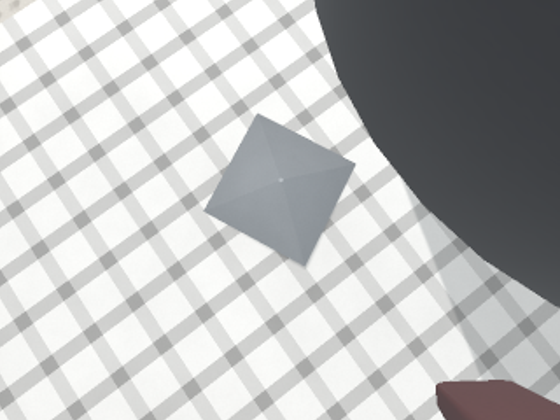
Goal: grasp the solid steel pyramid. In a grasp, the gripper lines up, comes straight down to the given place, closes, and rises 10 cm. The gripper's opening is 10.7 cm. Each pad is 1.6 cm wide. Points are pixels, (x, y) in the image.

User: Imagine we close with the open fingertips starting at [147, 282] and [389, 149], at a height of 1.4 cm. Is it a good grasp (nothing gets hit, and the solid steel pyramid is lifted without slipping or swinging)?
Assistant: No.
